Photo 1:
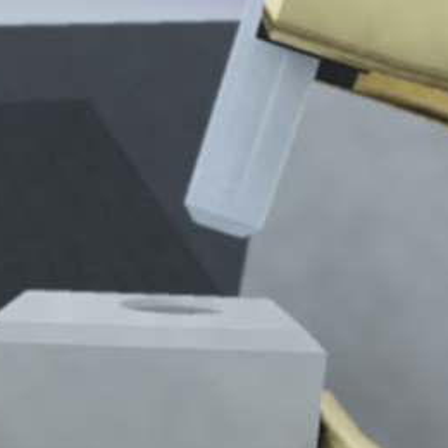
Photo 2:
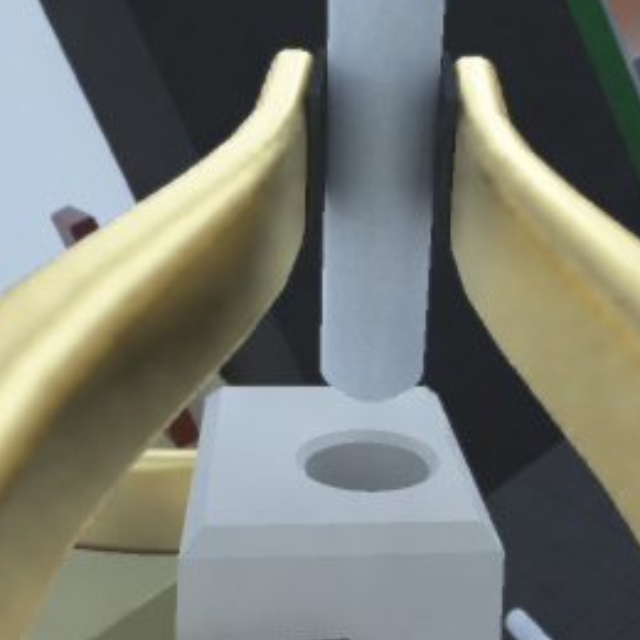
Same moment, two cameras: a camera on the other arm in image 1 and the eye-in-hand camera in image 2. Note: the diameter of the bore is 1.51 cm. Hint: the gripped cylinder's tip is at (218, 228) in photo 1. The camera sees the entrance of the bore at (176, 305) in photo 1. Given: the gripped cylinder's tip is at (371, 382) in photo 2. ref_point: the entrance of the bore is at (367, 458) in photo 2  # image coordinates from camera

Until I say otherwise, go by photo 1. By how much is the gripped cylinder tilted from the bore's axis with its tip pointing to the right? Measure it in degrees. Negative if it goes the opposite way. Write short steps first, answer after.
Tip at (218, 228)
20 mm back along its center line: (266, 85)
If it were straight, that would be at (227, 78)
The difference has a component of 38.8 px to the right
At about 7.32 px/mm, that's 38.8 / 7.32 = 5.3 mm
Its back end leans asin(5.3 / 20) = 15° that way, so its tip points to the left
Final answer: -15
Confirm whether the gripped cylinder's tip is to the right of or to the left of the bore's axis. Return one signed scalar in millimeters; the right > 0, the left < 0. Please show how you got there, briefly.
Tip at (218, 228), bore at (176, 305)
Gap along the axis ≈ 11.4 mm
Pushed straight in, it lands at (214, 307)
Its miss has a component of 37.6 px to the right
Scale that way ≈ 6.67 px/mm
Offset = 37.6 / 6.67 = 5.6 mm
Final answer: +5.6
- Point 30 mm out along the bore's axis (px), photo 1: (186, 88)
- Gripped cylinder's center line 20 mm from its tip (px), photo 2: (377, 224)
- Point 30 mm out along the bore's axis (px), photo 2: (376, 212)
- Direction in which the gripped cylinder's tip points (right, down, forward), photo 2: [-0.04, 0.95, 0.32]
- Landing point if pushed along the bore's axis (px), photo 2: (367, 479)
